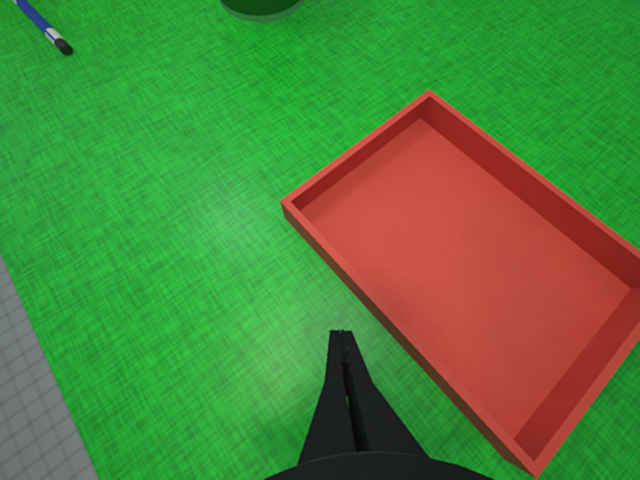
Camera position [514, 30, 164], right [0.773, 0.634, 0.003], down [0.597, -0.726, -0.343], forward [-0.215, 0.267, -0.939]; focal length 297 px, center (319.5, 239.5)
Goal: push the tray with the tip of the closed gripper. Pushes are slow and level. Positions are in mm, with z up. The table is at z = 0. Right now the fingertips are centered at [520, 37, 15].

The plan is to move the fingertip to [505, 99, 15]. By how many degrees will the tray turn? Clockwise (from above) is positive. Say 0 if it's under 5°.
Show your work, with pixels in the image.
The push goes from [340, 344] to [388, 232].
In the image, it goes mostly up.
The center of mass is at [457, 249]. Projected to the push's height, it's at [464, 244].
The push's line passes left of the center of mass.
Pushing up, left of the center of mass, turns it clockwise.
Answer: 21
